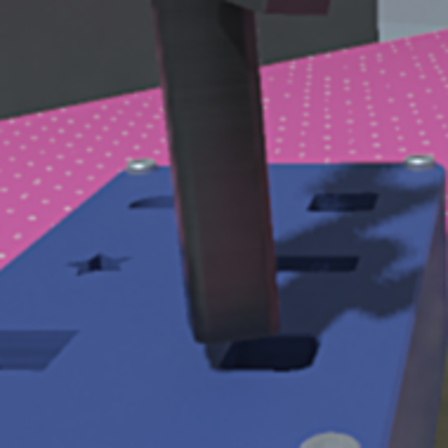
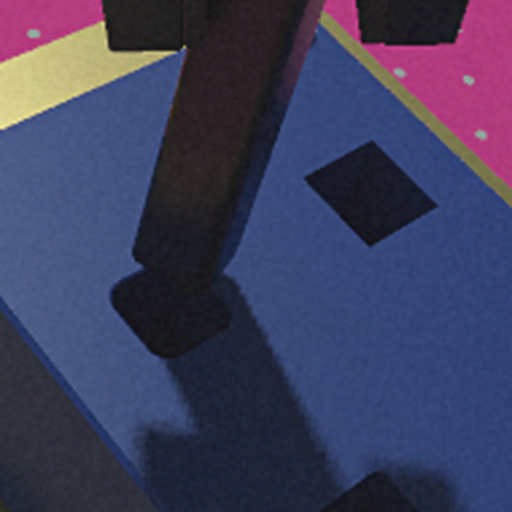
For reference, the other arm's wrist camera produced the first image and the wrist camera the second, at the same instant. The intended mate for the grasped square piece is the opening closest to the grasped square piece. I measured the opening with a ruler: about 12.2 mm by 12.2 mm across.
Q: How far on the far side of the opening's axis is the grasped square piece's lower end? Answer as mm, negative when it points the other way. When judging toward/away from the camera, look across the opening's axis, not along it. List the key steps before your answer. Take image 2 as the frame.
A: Image 2: tip at (185, 249), opening at (171, 305)
Image 1: tip at (233, 324), opening at (270, 351)
Let g be the gap along the axis, d the offset away from image 2's camera, and s the offset to the right in image 2
s ≈ -0.5 mm
In image 2 it looks 7.1 mm out along the axis: 0.59 g + 0.81 d = 7.1
In image 1 it looks 3.7 mm out along the axis: 0.92 g - 0.16 d + 0.36 s = 3.7
Solving: g = 5.1 mm, d = 5.1 mm
=> 5.1
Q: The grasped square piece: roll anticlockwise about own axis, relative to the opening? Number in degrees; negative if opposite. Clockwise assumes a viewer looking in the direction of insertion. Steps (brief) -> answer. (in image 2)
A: Across its tip, its midline runs from (147, 227) to (223, 270)
Matched to the opening, that would run from (158, 218) to (213, 280)
So it's rolled about 22° anticlockwise
=> 22
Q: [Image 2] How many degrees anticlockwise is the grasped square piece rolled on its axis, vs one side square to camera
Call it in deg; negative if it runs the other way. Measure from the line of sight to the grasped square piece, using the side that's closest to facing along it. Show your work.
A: Across its tip, its midline runs from (147, 227) to (223, 270)
Square to the camera, that would run from (143, 235) to (227, 262)
So it's rolled about 16° clockwise
=> -16
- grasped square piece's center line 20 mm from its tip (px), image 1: (218, 169)
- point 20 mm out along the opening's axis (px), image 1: (258, 202)
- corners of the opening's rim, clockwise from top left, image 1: (235, 333), (324, 333), (309, 371), (214, 370)
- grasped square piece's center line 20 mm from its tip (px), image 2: (218, 144)
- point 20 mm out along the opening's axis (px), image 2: (203, 205)
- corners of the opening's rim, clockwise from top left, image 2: (102, 292), (179, 250), (239, 319), (163, 365)
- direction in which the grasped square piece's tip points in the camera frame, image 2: [-0.21, 0.69, 0.69]
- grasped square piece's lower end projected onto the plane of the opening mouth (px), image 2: (177, 273)
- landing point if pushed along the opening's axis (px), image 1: (237, 361)
